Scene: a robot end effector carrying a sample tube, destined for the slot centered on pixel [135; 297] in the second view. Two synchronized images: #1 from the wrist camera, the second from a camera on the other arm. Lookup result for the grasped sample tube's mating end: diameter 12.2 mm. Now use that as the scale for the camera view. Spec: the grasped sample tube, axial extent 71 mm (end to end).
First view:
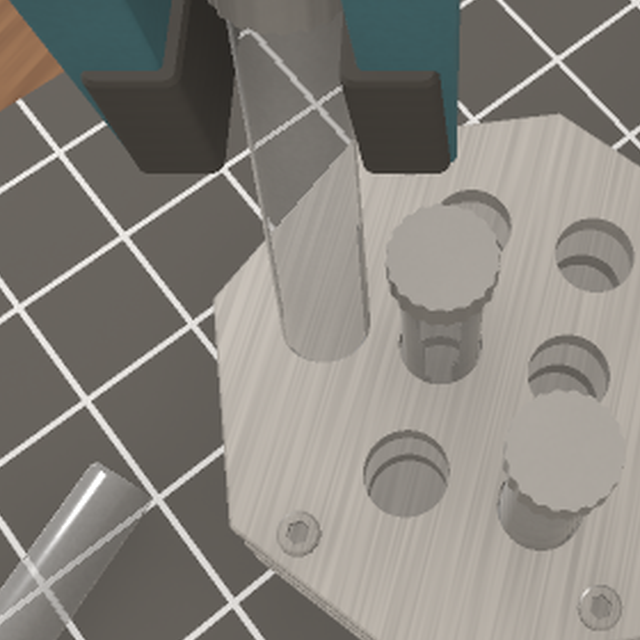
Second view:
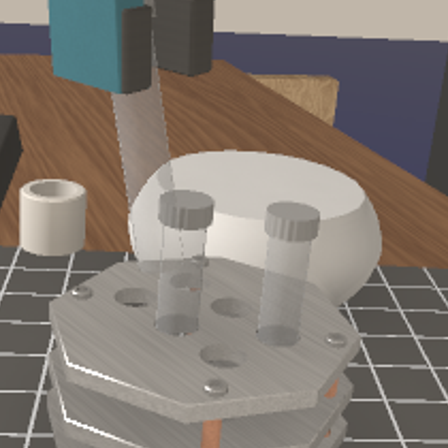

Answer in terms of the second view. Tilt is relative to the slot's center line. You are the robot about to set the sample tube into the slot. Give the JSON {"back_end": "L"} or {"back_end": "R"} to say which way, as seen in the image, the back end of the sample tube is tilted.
{"back_end": "L"}
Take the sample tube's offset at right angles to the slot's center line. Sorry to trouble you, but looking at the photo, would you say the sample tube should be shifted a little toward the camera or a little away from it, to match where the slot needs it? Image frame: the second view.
away
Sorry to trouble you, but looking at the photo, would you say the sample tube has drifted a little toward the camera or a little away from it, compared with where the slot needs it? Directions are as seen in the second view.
toward
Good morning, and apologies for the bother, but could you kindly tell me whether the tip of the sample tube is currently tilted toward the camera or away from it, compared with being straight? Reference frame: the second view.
Toward
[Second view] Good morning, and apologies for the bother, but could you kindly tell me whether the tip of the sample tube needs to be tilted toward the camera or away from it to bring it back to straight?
Away
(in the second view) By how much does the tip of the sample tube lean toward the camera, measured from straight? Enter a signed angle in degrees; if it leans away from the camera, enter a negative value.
9°
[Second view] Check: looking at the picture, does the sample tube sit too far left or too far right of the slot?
Too far right
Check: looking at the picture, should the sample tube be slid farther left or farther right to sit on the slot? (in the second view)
Farther left
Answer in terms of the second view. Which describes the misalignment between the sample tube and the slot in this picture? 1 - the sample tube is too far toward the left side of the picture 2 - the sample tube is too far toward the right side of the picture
2
